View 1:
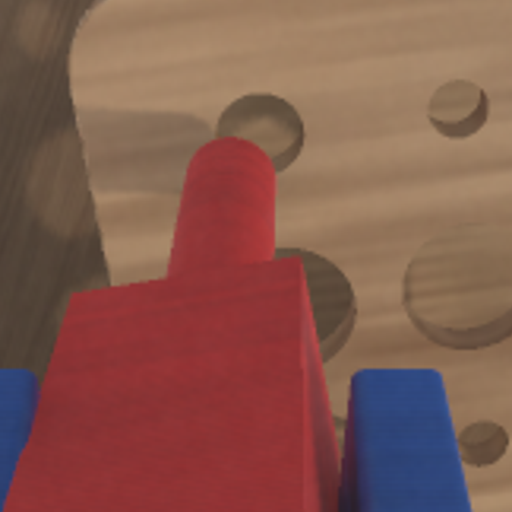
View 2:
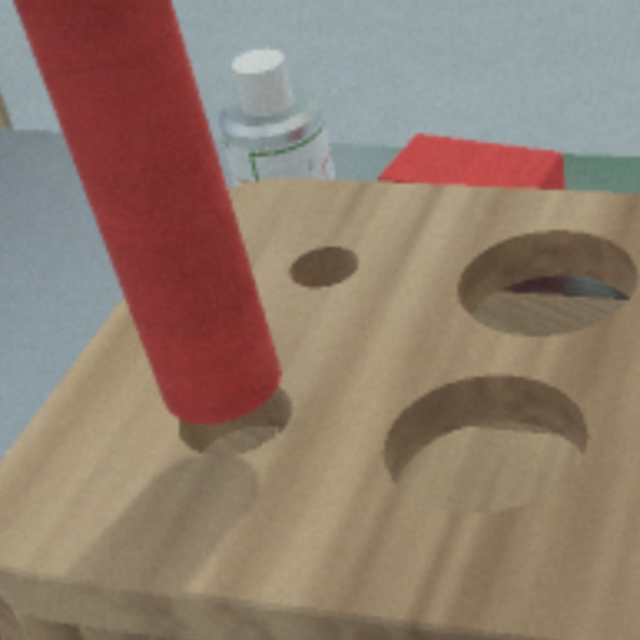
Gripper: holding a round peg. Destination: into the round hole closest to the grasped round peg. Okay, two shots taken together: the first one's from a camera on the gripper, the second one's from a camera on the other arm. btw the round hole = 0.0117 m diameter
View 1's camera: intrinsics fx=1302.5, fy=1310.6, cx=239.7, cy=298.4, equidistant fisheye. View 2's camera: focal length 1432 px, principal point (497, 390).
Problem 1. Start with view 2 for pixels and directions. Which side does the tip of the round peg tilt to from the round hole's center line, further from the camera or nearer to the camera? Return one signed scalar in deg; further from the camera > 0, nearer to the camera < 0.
2
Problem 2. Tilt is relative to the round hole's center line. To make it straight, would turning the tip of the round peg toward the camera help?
Yes
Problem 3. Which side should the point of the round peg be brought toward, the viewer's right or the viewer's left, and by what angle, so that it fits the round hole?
The viewer's left, 2°
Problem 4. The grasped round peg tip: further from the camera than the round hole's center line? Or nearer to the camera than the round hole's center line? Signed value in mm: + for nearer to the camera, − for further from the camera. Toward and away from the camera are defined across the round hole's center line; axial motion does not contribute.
4.8
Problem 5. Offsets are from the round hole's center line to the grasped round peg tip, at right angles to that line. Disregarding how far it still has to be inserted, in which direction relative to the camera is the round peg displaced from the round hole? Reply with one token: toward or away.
toward
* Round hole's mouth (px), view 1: (259, 135)
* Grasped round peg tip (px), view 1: (230, 179)
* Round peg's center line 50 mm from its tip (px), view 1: (208, 384)
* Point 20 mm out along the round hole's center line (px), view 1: (263, 194)
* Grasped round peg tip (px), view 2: (222, 382)
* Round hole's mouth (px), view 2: (235, 416)
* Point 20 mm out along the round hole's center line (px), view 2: (187, 253)
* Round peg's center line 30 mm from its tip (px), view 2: (129, 108)
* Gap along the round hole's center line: 8.2 mm
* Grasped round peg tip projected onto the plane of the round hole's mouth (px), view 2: (241, 446)
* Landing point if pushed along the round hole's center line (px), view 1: (230, 156)
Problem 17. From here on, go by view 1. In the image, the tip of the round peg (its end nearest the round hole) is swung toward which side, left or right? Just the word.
right
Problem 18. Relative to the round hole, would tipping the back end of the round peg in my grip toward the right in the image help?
Yes
